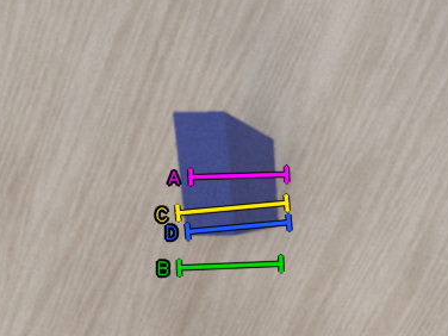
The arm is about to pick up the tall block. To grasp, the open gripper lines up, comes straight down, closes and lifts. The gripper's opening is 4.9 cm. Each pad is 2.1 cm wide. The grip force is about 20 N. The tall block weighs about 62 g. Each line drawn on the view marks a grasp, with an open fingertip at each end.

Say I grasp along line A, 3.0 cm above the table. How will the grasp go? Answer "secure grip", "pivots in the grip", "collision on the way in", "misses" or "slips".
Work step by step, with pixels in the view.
Open fingertips: (190, 177) and (286, 174)
Way in: clear.
The fingers overlap it by 3.8 cm from their tips.
Width at the pads: 2.0 cm
Once gripped, the pads press on it head-on.
Weight: about 62 g
Center of mass: (236, 180), 0.2 cm horizontally from the middle of where it's gripped
The pads can hold that.
Answer: secure grip
